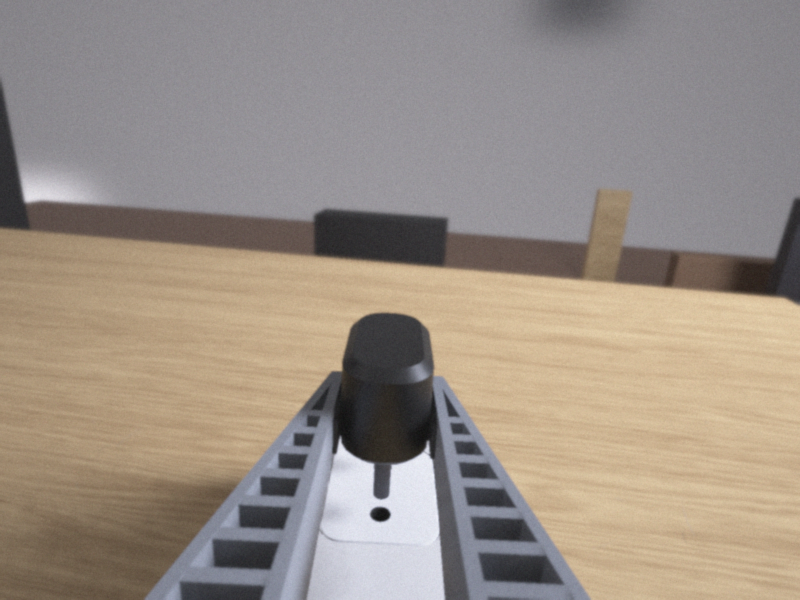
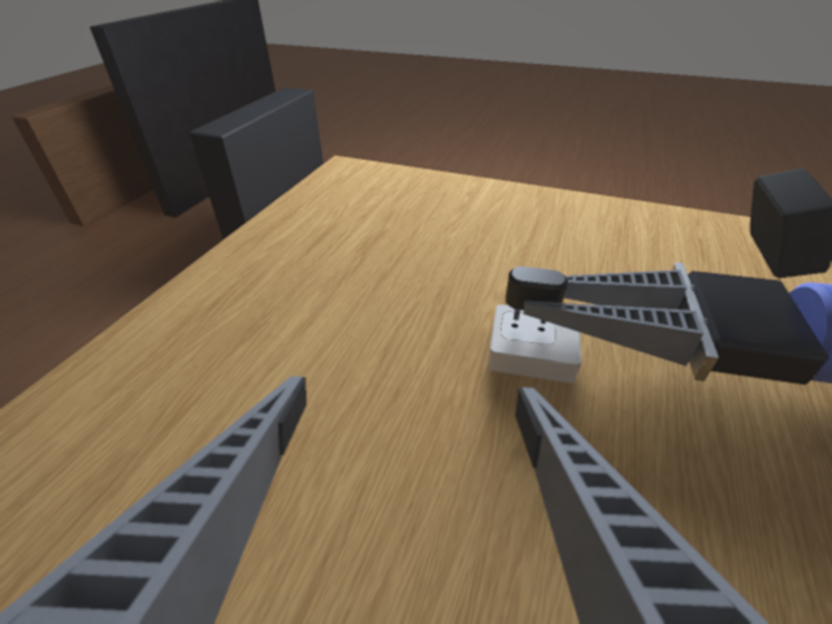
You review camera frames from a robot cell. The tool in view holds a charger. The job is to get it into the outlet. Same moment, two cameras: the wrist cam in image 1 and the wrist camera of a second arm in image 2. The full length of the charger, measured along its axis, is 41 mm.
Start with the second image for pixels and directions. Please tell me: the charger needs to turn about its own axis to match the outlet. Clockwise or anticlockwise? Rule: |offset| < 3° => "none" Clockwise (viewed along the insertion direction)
none

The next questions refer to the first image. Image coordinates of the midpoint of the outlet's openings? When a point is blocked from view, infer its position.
(381, 489)

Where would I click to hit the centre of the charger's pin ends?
(382, 470)

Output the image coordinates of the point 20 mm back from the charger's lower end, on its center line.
(385, 408)

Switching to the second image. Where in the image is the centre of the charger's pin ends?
(529, 321)

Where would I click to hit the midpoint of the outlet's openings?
(528, 327)

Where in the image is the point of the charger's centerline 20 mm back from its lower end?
(533, 299)

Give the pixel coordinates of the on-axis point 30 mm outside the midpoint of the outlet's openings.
(534, 295)

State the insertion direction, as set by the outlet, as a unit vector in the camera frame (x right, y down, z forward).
[0.01, 0.76, 0.65]

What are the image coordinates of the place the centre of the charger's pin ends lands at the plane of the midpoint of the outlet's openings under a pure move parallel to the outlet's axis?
(528, 327)

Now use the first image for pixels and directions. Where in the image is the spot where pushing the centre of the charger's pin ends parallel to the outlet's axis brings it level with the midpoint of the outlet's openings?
(381, 489)

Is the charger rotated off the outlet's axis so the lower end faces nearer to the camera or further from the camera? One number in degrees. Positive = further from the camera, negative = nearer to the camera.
0.0
